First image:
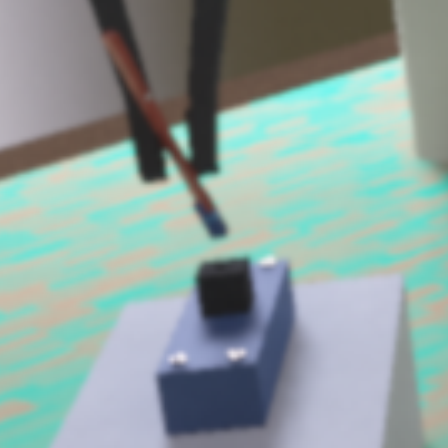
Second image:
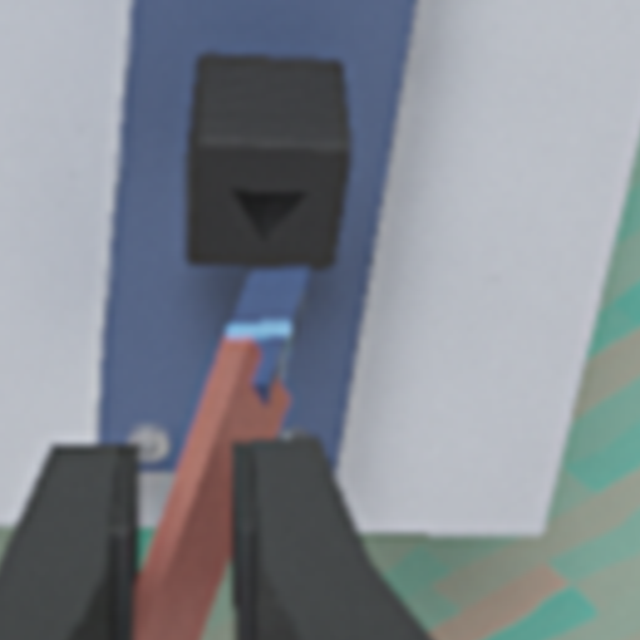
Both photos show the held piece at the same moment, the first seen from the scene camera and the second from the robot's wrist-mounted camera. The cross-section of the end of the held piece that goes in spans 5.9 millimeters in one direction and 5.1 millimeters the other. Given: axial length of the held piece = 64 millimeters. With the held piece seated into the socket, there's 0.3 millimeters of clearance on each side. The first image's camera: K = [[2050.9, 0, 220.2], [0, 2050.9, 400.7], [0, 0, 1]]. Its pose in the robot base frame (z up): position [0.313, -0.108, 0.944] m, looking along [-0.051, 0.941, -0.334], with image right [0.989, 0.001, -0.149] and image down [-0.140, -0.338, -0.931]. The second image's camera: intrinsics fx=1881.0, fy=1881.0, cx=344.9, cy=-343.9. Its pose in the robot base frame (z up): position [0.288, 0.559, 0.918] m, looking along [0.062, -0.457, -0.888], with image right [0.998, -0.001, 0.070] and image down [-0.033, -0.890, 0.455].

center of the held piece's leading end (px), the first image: (222, 235)
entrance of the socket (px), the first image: (221, 266)
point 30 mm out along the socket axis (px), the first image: (205, 160)
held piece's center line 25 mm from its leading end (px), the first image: (179, 158)
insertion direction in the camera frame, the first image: [0.15, 0.93, 0.33]
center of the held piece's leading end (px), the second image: (288, 282)
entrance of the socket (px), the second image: (267, 208)
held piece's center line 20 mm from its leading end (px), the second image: (214, 487)
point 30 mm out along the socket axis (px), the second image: (280, 489)
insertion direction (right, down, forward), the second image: [-0.07, -0.46, 0.89]
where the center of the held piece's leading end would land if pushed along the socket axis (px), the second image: (284, 210)
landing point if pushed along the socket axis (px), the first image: (227, 265)
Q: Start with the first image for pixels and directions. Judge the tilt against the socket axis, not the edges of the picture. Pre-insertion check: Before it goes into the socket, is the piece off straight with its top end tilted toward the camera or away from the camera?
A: Its top end is tilted 6° toward the camera.
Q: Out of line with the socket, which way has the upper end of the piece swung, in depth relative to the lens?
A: Toward the lens
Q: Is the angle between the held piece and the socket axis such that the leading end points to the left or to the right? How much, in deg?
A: 20° right
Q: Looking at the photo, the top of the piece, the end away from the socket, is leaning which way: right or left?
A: left
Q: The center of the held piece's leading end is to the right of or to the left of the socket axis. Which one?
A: right
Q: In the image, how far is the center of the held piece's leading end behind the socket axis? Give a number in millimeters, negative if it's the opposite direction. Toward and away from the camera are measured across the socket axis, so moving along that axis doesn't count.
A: -0.4
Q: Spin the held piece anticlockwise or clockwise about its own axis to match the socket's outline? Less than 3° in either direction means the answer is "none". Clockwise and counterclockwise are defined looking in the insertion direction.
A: clockwise
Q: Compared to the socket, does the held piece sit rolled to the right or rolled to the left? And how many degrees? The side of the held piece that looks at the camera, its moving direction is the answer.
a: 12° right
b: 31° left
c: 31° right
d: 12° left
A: c
